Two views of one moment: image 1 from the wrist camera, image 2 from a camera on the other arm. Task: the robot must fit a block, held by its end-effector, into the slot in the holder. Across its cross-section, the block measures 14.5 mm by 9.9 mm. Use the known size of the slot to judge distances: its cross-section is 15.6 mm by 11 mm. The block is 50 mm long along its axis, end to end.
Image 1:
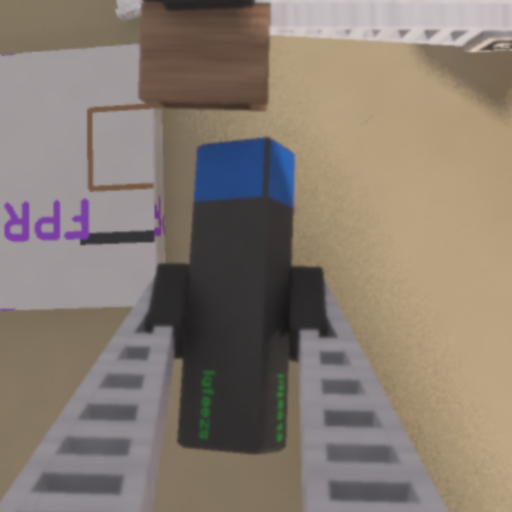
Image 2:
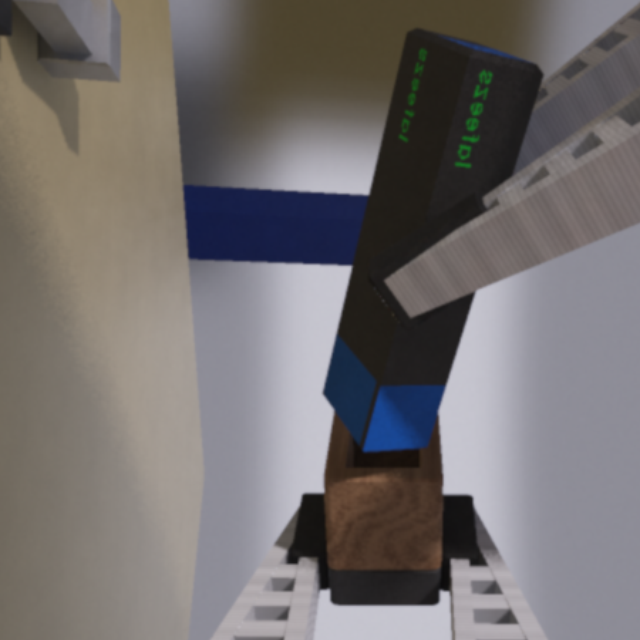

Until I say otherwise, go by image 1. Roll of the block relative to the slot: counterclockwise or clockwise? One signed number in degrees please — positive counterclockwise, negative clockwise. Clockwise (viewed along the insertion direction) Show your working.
Across its tip, its midline runs from (215, 150) to (279, 143)
Matched to the slot, that would run from (210, 145) to (283, 148)
So it's rolled about 27° counterclockwise
Answer: 27
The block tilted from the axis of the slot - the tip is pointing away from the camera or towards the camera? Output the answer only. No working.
away
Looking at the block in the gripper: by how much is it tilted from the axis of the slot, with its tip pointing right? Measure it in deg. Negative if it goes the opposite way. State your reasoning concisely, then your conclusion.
Tip at (246, 146)
50 mm back along its center line: (231, 446)
If it were straight, that would be at (238, 431)
The difference has a component of 8.1 px left
At about 5.97 px/mm, that's 8.1 / 5.97 = 1.4 mm
Its rear end leans asin(1.4 / 50) = 2° that way, so its tip points right
Answer: 2
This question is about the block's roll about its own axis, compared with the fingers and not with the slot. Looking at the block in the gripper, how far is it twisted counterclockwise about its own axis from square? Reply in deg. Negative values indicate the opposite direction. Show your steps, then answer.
Across its tip, its midline runs from (215, 150) to (279, 143)
Square in the fingers, that would run from (210, 145) to (283, 148)
So it's rolled about 27° counterclockwise
Answer: 27
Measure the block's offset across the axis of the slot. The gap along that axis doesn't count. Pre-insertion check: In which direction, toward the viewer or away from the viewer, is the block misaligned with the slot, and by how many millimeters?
Away from the viewer, 1.2 mm
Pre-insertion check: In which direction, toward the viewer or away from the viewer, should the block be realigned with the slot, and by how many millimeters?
Toward the viewer, 1.2 mm
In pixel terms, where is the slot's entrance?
(206, 106)
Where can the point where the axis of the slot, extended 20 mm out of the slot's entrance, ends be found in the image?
(202, 220)
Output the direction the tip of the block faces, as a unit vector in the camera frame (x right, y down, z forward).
[0.04, -0.96, 0.28]
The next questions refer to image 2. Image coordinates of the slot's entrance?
(384, 439)
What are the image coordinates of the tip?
(372, 424)
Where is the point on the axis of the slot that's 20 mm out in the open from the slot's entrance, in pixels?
(383, 317)
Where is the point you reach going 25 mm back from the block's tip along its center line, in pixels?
(417, 257)
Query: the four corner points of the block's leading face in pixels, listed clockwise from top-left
(327, 400), (378, 399), (418, 448), (364, 452)
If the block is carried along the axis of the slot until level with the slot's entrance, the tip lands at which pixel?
(373, 465)
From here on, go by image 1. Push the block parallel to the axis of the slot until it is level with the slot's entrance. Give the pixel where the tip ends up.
(247, 107)
